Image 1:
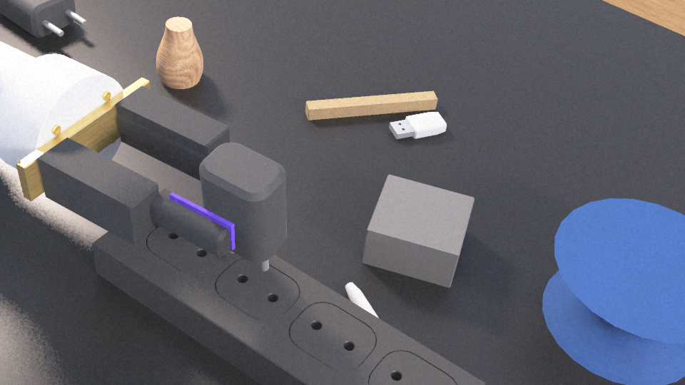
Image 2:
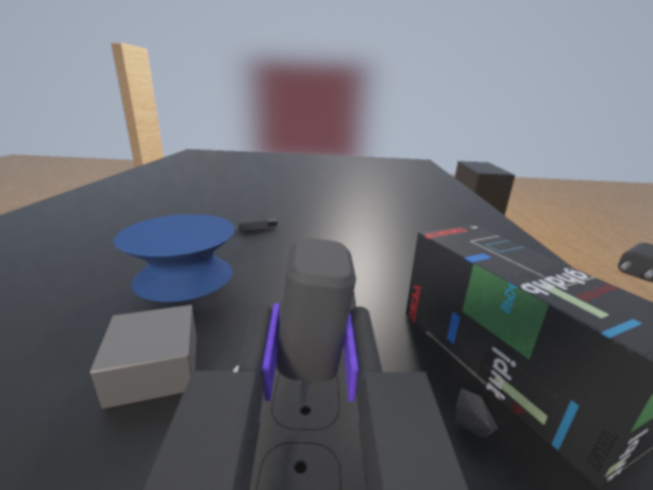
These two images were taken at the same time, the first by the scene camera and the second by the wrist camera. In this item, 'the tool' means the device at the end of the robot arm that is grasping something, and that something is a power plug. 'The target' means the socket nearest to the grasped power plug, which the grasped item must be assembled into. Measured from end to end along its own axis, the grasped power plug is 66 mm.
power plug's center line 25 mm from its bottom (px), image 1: (246, 226)
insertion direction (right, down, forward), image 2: [-0.04, 0.91, 0.41]
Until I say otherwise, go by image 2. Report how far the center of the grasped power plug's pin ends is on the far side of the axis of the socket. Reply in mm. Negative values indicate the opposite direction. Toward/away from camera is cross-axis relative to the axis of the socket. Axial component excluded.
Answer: -7.5
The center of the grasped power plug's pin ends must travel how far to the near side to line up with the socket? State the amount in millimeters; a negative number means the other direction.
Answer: -7.5
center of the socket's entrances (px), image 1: (257, 288)
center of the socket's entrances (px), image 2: (306, 393)
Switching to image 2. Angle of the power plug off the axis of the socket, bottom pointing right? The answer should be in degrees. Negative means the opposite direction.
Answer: -6
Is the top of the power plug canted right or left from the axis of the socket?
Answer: right
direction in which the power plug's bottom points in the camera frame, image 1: [-0.04, 0.66, 0.75]
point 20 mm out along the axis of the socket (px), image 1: (259, 261)
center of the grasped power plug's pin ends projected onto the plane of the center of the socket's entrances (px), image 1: (247, 278)
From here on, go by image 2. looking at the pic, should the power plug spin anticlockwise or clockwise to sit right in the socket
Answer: clockwise
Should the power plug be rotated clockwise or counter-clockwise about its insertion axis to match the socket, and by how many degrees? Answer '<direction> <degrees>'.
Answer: clockwise 2
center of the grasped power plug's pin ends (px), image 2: (302, 383)
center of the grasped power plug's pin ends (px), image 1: (248, 259)
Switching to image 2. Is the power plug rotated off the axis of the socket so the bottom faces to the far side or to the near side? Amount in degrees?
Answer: 1 deg to the far side
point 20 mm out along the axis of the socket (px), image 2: (307, 362)
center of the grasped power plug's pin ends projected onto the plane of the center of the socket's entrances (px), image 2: (302, 406)
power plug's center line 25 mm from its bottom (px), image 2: (308, 340)
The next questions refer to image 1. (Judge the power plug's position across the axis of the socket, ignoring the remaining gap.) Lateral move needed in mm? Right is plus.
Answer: 5.1 mm
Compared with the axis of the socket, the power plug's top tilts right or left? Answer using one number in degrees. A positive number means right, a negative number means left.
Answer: -4
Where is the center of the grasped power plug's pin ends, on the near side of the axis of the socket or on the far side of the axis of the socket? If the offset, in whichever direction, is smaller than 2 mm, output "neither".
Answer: far side
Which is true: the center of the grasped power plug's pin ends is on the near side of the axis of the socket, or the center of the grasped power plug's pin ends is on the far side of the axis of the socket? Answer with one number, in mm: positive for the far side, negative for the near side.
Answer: 5.9
